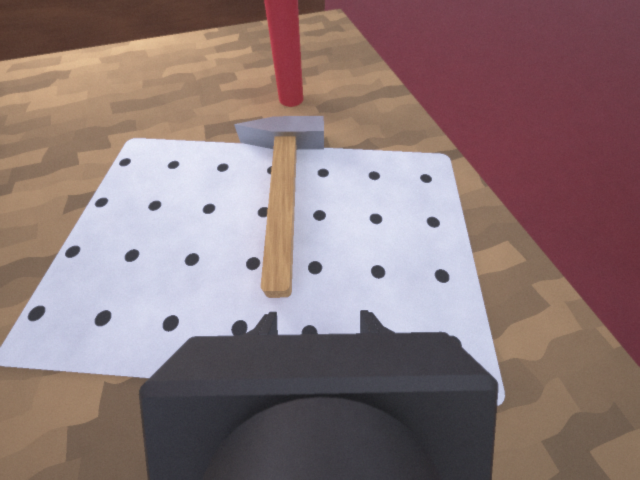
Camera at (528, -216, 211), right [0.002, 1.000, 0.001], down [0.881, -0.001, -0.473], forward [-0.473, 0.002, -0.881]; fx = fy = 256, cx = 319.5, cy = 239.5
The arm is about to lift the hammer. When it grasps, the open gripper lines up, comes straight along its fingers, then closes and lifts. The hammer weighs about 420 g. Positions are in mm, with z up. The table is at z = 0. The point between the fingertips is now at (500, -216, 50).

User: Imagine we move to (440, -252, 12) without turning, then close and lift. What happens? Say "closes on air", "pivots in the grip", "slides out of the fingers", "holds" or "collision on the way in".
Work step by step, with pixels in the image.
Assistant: Open fingertips: (247, 259) and (306, 258)
Their height above the table: 12 mm
Way in: clear.
The fingers overlap it by 14 mm from their tips.
Width at the pads: 22 mm
Once gripped, the pads press on it head-on.
Weight: about 420 g
Center of mass: (288, 139)
That's more twist than the pads can resist.
Answer: pivots in the grip

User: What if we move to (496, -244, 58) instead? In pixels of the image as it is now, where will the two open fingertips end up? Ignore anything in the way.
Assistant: (228, 316) and (313, 314)

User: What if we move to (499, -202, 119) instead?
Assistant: (288, 287) and (423, 285)
